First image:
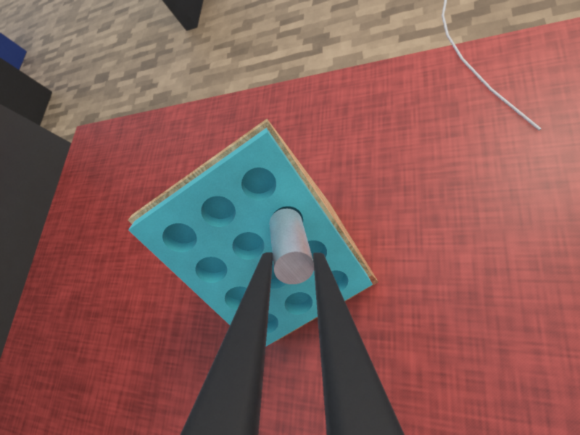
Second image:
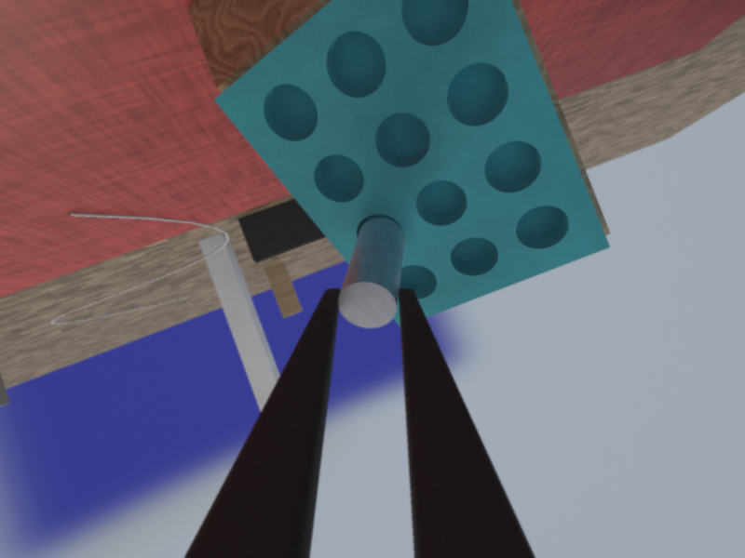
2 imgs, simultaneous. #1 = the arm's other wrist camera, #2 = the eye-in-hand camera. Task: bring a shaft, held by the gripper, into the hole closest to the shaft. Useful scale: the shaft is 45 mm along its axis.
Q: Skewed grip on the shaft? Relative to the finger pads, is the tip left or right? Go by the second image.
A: Right

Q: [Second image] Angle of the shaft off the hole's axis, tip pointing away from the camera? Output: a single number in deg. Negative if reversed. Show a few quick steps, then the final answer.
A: If it were straight, the shaft would be seen about 33° from end-on
It's seen about 30° from end-on
Its back end leans 33 - 30 = 3° towards the camera, so its tip points away from the camera
Answer: 3
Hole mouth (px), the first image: (287, 221)
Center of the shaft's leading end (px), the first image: (285, 223)
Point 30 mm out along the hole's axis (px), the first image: (292, 245)
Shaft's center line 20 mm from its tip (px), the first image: (289, 240)
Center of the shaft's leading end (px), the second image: (381, 238)
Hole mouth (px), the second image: (379, 234)
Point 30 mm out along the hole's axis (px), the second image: (370, 278)
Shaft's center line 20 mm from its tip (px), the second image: (376, 264)
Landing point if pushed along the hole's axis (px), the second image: (382, 235)
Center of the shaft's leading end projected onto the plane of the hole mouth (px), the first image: (285, 221)

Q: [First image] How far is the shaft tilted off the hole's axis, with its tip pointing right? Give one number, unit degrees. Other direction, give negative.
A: 1
